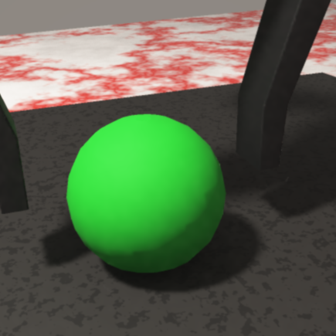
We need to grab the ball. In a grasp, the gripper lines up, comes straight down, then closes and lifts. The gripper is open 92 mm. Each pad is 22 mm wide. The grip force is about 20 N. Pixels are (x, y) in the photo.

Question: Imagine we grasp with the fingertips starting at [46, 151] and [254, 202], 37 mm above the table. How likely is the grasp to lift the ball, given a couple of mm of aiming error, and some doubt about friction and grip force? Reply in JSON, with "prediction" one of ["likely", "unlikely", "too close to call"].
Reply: {"prediction": "too close to call"}
